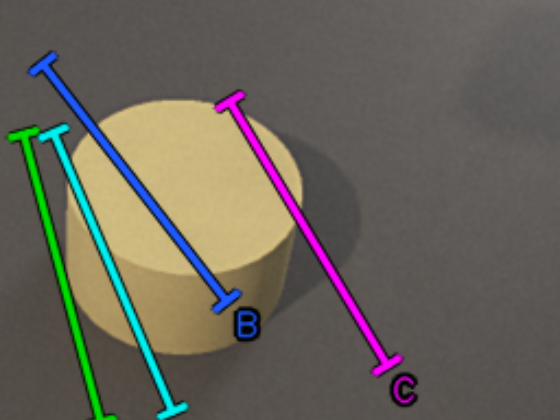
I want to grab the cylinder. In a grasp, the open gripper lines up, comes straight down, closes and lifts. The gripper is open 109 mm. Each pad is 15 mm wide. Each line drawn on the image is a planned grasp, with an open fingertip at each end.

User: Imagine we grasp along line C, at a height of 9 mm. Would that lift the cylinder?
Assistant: No
